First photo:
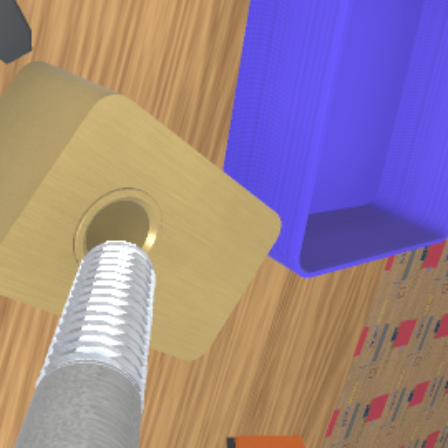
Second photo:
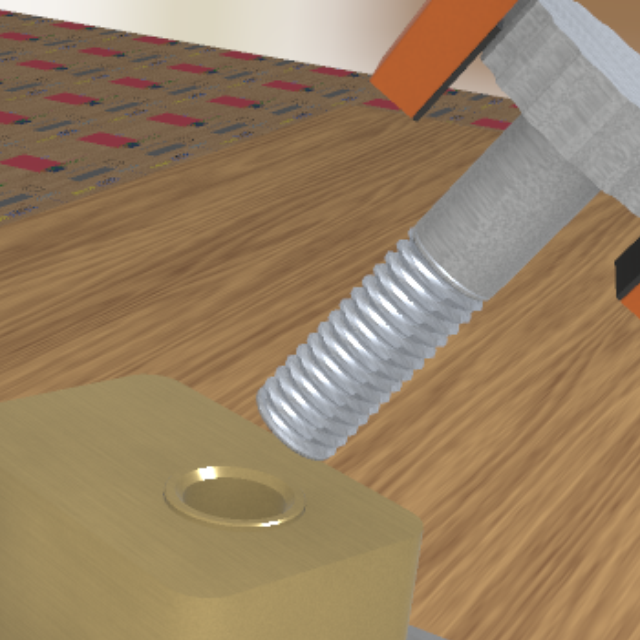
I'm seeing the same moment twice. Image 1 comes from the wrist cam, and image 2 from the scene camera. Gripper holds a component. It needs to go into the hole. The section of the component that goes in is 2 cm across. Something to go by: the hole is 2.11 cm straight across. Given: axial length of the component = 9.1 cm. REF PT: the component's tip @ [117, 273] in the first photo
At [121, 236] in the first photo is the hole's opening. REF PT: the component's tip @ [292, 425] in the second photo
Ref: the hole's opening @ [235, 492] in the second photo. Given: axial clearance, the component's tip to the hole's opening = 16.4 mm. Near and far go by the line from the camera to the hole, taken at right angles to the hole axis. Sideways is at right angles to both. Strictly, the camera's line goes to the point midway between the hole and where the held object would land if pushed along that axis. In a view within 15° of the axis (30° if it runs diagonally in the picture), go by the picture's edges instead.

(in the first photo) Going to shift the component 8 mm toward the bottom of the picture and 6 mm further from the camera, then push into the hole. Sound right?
No. That move goes the wrong way. Swing the component's tail end 25° toward the top of the picture and 25° further from the camera, pivoting on its tip. Move the component 8 mm toward the top of the picture and 6 mm further from the camera. Then guide it straight in.
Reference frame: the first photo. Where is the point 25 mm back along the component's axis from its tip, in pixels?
[104, 332]
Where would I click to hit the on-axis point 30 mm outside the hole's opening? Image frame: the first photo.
[179, 284]
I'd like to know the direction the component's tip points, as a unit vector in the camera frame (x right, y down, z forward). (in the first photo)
[-0.02, -0.31, 0.95]
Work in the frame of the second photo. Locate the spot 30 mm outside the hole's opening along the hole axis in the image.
[248, 353]
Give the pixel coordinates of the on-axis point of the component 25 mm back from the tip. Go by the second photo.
[376, 339]
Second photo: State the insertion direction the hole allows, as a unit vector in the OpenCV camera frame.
[-0.07, 0.91, 0.40]
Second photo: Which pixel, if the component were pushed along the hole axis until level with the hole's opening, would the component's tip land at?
[284, 499]
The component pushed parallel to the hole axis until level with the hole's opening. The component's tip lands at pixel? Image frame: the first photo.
[90, 246]
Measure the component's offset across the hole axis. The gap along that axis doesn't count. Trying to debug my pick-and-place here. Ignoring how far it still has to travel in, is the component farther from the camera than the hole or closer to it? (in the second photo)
Closer
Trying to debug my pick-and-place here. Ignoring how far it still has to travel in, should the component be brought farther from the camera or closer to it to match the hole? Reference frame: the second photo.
Farther
